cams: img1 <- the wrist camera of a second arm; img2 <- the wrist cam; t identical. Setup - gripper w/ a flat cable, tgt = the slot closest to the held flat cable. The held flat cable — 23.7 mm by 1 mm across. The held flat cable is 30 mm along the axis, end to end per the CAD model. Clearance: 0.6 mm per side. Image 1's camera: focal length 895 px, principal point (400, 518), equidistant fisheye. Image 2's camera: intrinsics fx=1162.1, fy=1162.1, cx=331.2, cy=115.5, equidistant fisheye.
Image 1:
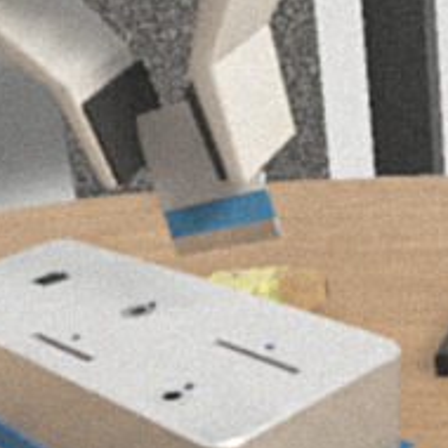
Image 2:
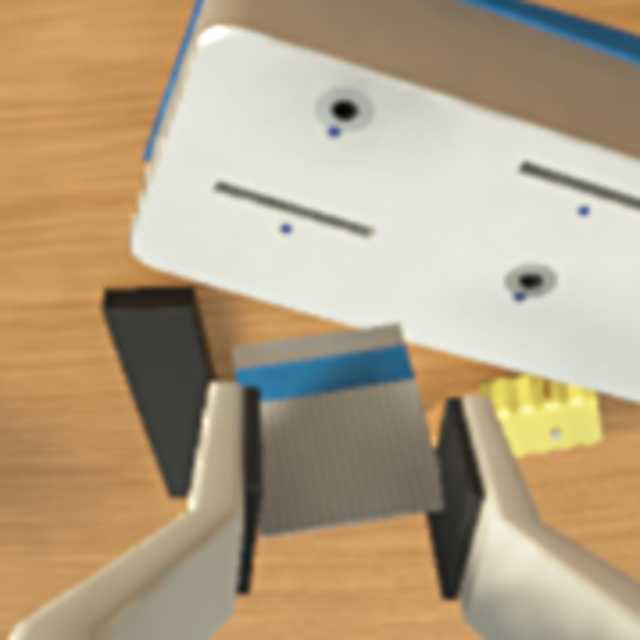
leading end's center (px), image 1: (228, 246)
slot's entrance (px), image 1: (255, 354)
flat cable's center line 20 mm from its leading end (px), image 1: (198, 151)
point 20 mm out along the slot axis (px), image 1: (248, 262)
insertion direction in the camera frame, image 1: [-0.01, 0.80, 0.59]
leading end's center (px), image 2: (316, 336)
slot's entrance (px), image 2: (294, 210)
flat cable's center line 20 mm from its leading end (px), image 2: (341, 456)
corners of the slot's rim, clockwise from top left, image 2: (217, 181), (374, 229), (369, 238), (213, 191)
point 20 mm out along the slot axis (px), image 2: (280, 314)
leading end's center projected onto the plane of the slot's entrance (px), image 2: (329, 221)
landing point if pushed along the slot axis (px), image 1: (236, 347)
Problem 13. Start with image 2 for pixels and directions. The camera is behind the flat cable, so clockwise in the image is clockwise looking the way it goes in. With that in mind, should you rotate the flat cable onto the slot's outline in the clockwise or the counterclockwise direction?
Rotate it in the clockwise direction.
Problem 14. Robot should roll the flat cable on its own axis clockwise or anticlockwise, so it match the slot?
clockwise
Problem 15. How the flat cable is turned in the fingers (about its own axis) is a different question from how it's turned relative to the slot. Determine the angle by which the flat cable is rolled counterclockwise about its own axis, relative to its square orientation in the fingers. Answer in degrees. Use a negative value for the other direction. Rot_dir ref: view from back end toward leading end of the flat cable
9
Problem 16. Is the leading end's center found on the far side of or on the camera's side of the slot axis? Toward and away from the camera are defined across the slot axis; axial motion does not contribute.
far side
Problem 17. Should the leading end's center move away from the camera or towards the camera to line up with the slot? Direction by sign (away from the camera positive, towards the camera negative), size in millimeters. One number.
-1.3
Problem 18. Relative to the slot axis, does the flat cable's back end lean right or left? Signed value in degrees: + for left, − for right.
-14
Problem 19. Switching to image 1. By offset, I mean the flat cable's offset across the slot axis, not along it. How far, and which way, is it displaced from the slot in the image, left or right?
3.7 mm left
